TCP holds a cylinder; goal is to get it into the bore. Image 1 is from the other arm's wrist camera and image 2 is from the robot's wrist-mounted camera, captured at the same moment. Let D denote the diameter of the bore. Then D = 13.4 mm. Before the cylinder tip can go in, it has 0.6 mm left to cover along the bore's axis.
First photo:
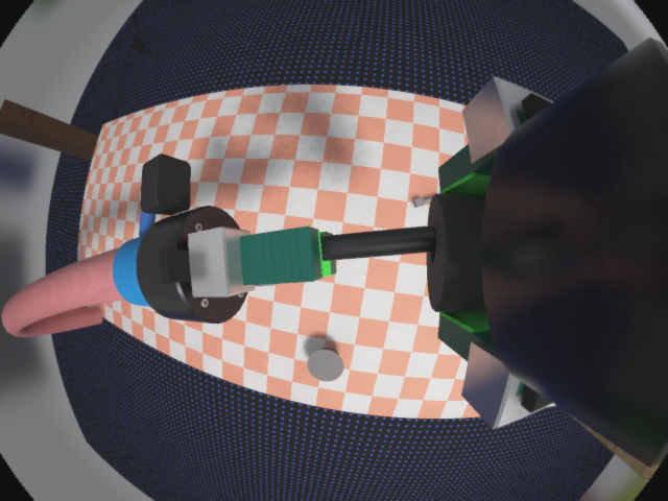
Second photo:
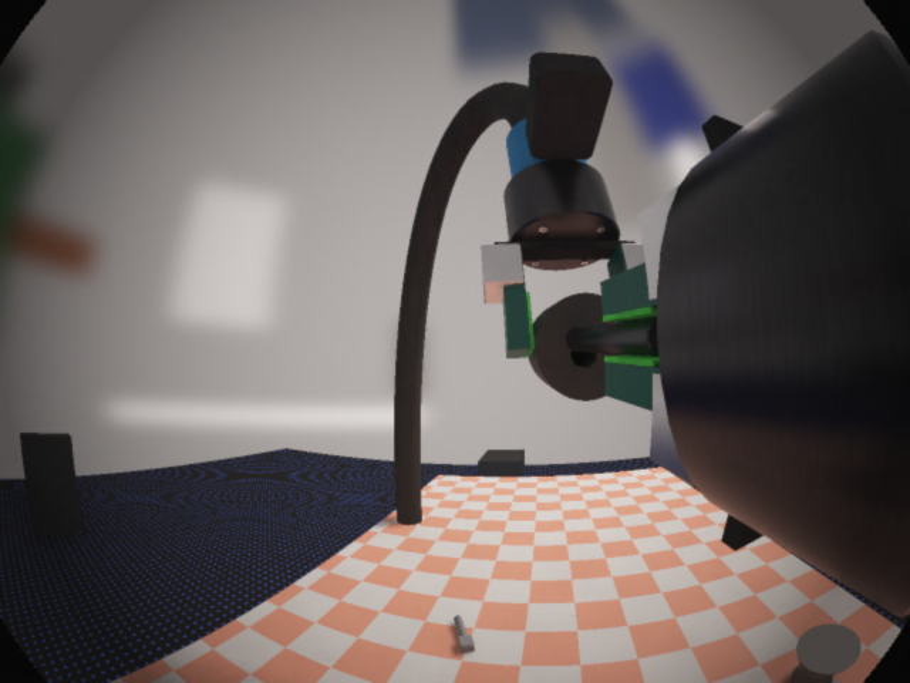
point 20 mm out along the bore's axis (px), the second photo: (596, 355)
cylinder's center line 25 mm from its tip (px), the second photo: (596, 338)
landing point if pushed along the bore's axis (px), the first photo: (435, 238)
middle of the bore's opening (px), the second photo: (584, 354)
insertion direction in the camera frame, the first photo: [0.97, 0.00, -0.24]
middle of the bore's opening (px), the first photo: (432, 247)
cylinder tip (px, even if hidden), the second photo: (576, 339)

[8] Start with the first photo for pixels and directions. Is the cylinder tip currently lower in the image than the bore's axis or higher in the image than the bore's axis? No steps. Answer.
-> higher

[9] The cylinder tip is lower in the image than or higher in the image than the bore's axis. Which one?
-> higher
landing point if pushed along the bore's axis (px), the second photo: (576, 339)

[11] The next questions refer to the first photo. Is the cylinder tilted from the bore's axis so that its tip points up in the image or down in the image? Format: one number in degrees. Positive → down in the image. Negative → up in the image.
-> -5.1

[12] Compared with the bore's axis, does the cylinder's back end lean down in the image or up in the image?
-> down

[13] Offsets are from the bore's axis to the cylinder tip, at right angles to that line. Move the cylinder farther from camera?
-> Yes

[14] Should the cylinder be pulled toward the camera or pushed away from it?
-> pushed
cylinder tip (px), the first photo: (433, 238)
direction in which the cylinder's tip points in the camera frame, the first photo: [0.96, -0.09, -0.25]
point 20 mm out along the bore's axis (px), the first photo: (392, 247)
